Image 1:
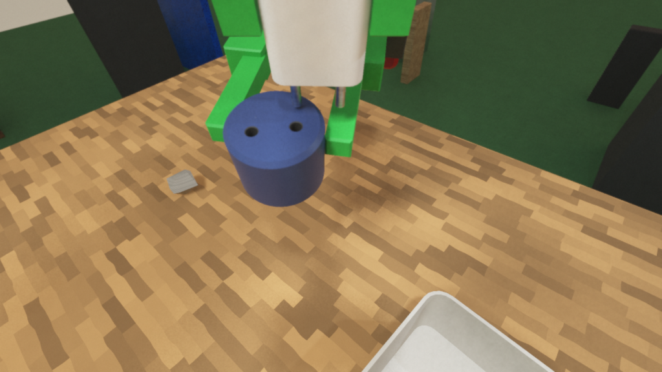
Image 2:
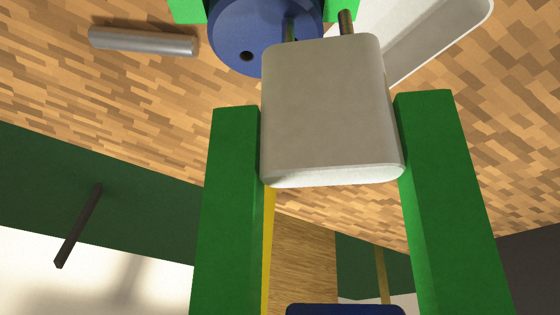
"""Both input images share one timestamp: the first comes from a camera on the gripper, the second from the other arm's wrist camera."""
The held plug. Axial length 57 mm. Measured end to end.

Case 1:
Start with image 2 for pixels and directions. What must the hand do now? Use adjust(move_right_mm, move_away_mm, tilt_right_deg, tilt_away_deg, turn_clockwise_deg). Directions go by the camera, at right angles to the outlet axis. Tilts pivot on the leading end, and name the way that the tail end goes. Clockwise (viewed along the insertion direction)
adjust(-17.8, 14.3, 1, 0, -11)
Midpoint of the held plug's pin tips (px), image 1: [318, 104]
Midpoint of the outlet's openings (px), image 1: [273, 129]
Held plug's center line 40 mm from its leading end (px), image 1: [315, 17]
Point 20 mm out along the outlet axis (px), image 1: [266, 93]
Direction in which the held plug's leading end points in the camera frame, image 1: [-0.01, 0.51, 0.86]
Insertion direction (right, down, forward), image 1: [-0.03, 0.51, 0.86]
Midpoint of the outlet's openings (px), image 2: [268, 50]
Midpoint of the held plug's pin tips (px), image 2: [315, 17]
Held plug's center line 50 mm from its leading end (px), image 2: [327, 151]
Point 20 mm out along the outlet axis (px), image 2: [269, 91]
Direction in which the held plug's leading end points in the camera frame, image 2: [-0.01, -0.92, 0.39]
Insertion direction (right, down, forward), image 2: [-0.03, -0.92, 0.40]
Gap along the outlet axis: 1.9 mm
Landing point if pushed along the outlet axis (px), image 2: [314, 13]
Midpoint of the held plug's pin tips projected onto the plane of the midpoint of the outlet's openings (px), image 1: [318, 107]
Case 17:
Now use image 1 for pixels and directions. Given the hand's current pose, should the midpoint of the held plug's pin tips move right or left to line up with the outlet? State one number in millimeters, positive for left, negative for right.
+20.4
